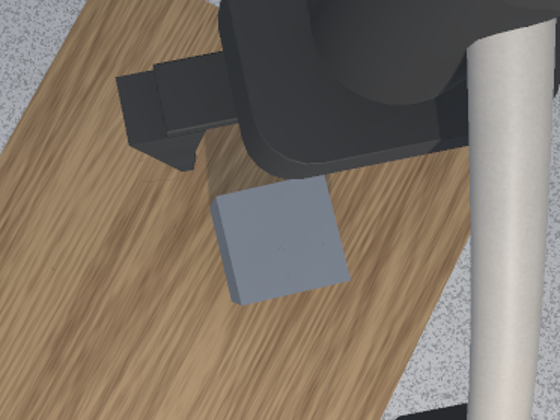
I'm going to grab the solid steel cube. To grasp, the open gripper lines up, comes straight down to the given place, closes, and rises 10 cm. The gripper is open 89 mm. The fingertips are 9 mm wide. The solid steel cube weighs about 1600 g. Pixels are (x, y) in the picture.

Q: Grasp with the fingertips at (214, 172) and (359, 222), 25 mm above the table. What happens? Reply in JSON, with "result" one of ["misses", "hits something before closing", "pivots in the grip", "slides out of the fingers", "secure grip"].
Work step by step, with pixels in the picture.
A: Way in: clear.
The fingers overlap it by 35 mm from their tips.
They meet a corner or a slope.
That's too steep for friction to hold.
Answer: {"result": "slides out of the fingers"}
